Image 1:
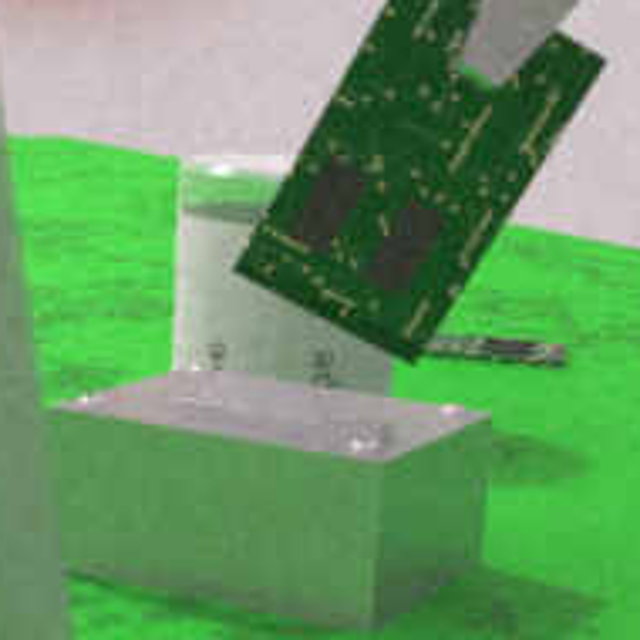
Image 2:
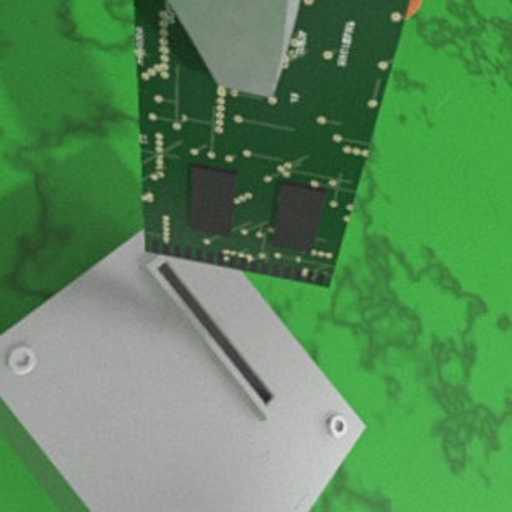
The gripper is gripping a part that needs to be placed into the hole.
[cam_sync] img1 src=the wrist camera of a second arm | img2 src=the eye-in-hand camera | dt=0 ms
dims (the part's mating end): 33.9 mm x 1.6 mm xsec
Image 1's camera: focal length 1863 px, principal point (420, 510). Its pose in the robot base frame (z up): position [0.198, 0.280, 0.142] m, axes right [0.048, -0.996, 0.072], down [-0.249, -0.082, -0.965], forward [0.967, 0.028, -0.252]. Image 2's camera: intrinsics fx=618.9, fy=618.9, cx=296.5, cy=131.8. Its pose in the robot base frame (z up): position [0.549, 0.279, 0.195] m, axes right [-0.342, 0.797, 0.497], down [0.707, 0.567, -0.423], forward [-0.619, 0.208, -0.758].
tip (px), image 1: (323, 318)
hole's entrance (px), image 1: (283, 409)
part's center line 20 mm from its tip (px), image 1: (384, 217)
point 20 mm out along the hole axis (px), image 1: (289, 292)
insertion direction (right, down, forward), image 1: [-0.07, 0.96, 0.25]
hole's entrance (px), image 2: (215, 332)
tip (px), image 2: (237, 267)
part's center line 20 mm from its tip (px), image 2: (246, 191)
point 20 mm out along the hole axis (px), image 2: (261, 311)
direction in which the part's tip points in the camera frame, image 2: [-0.13, 0.75, 0.65]
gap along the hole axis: 17 mm
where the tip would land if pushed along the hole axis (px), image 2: (201, 288)
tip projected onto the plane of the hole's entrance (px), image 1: (317, 420)
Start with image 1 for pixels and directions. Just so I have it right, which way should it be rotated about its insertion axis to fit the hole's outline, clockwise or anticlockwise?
Clockwise
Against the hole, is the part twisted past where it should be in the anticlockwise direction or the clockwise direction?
anticlockwise
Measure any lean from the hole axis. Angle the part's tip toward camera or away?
toward
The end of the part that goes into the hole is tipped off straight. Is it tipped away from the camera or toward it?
away
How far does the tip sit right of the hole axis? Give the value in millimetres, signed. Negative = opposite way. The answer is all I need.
6
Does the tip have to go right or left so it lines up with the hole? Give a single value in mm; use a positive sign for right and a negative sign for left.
-6
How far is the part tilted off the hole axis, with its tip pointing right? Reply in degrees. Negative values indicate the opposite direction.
-26
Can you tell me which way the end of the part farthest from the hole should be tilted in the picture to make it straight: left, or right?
Left
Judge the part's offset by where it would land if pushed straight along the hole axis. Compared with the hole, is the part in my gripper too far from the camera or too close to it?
It's too close to the camera.
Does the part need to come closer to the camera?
No.
